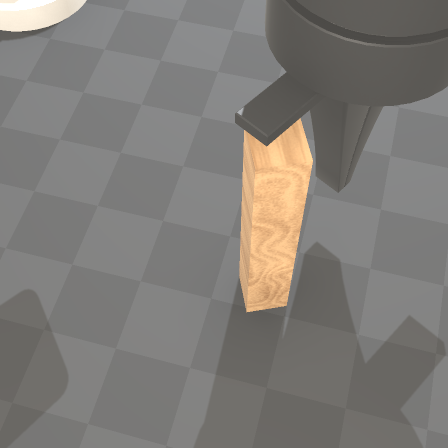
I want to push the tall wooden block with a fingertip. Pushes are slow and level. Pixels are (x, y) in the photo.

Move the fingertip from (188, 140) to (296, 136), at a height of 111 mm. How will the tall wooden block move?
It starts to tip over.

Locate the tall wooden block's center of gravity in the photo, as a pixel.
(268, 229)
